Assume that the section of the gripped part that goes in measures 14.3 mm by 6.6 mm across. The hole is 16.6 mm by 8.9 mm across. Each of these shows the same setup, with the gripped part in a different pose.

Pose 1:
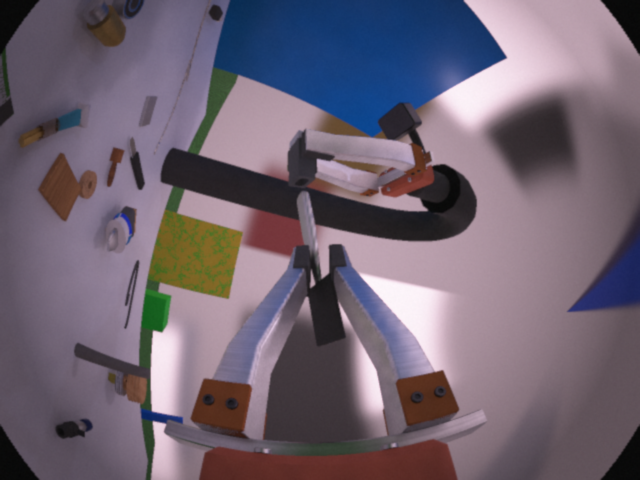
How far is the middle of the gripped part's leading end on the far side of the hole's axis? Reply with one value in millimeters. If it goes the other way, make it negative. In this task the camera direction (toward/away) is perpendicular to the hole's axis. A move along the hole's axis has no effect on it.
0
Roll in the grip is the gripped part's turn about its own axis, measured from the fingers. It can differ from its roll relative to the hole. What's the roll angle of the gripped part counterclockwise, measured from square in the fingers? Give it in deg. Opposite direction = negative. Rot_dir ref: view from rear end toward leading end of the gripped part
-29
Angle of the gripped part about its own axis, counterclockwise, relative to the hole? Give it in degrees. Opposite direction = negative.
-4
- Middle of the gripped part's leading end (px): [302, 194]
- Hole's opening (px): [301, 182]
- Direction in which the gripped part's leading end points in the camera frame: [-0.18, -0.85, 0.50]

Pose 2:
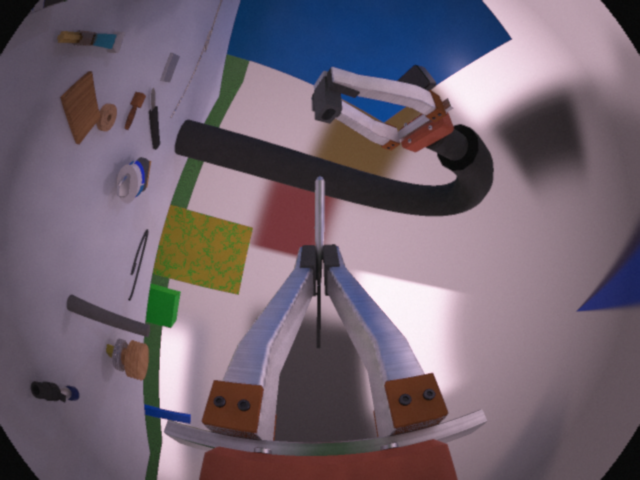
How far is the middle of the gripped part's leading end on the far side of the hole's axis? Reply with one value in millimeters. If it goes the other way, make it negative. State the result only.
2
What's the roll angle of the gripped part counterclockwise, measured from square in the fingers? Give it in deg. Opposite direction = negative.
0
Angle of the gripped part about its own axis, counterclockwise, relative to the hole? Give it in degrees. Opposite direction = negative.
25
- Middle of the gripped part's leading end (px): [320, 179]
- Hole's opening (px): [328, 114]
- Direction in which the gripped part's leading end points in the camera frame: [0.01, -0.99, 0.17]

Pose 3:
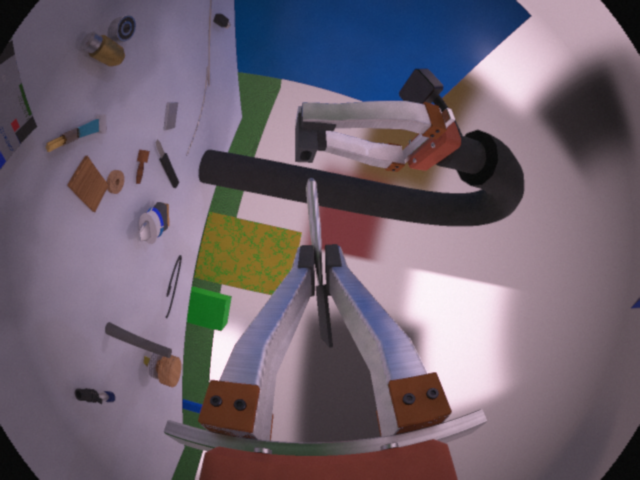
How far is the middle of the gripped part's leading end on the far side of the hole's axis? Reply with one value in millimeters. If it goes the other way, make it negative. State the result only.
-4
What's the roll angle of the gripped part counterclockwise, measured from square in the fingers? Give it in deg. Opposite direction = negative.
-10
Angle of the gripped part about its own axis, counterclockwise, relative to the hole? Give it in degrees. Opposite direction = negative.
1
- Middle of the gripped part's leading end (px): [310, 180]
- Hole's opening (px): [305, 155]
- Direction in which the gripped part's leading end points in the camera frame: [-0.10, -0.97, 0.21]

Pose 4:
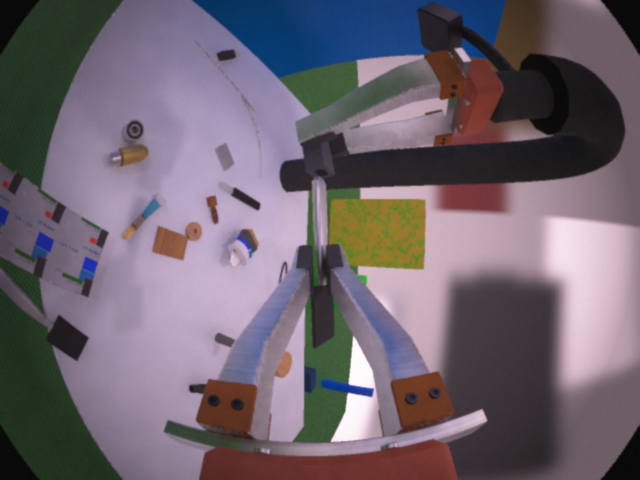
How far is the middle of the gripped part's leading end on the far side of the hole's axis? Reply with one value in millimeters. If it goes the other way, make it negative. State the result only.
-6
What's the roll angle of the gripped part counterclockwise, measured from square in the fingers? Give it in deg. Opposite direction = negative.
26
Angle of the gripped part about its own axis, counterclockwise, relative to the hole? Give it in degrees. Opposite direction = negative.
3
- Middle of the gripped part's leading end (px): [319, 178]
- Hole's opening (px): [321, 173]
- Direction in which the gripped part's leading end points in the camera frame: [-0.03, -0.99, 0.15]

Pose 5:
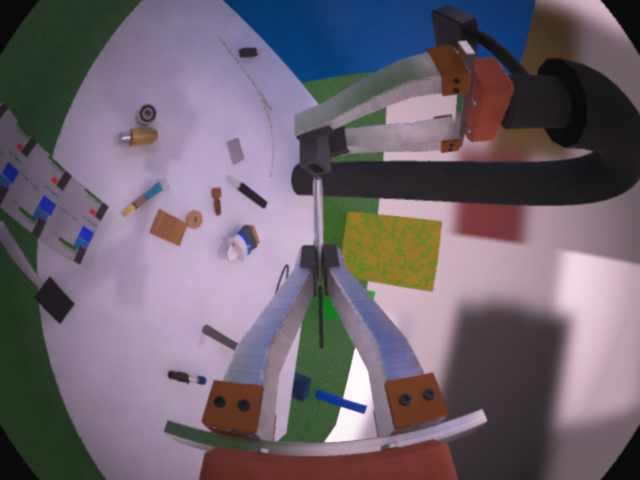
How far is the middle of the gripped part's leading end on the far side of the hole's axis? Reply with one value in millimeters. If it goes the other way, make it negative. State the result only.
2
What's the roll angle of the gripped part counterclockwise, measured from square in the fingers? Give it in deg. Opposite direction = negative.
1
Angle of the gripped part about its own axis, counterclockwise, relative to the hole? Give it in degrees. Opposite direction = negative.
-25
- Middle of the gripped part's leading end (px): [317, 178]
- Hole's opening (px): [315, 168]
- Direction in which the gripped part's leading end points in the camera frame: [-0.03, -0.99, 0.16]

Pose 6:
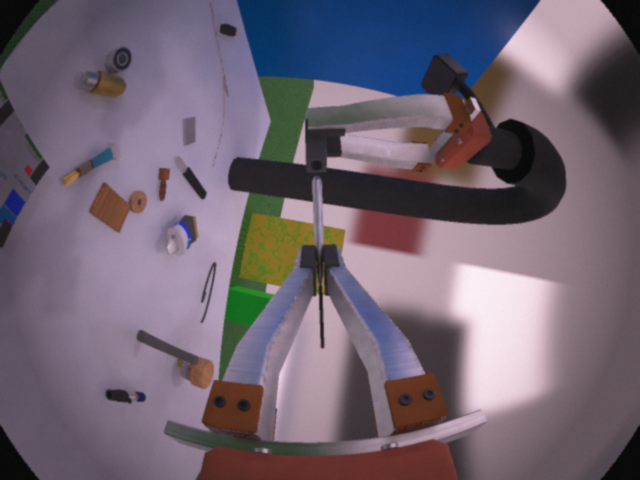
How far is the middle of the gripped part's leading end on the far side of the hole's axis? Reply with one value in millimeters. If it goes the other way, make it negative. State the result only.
0
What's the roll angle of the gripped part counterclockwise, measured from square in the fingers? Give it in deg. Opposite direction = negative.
0
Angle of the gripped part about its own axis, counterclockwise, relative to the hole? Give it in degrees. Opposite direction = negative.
0
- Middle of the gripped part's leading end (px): [316, 178]
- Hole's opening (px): [316, 165]
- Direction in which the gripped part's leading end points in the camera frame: [-0.03, -0.99, 0.15]

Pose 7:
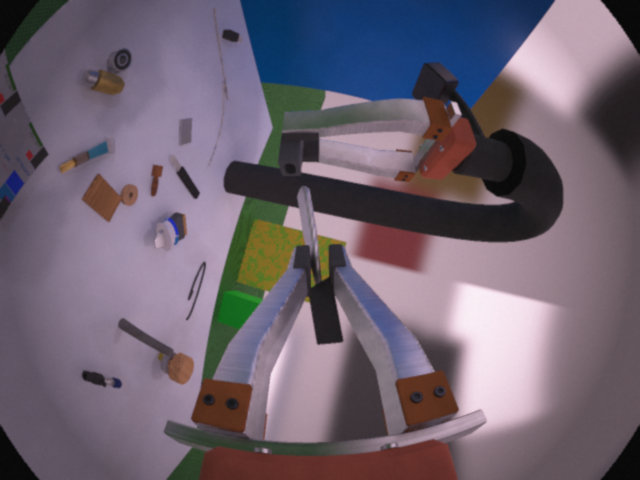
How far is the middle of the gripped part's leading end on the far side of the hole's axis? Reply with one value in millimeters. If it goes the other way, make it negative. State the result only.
12
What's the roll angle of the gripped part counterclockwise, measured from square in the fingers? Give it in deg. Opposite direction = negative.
-28
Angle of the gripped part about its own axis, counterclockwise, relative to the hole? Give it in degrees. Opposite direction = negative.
-28
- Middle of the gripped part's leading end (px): [302, 189]
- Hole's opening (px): [289, 169]
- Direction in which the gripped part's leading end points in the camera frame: [-0.17, -0.90, 0.40]

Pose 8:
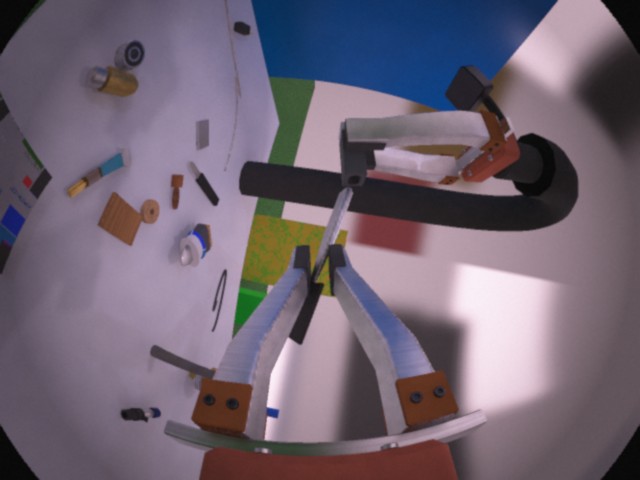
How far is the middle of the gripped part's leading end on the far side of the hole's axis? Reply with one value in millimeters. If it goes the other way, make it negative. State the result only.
16
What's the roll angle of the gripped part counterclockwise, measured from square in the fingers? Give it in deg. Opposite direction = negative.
-29
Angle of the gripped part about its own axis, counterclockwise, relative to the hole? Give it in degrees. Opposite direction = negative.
-27
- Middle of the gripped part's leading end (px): [347, 189]
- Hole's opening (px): [354, 180]
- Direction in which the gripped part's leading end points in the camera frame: [0.34, -0.88, 0.33]
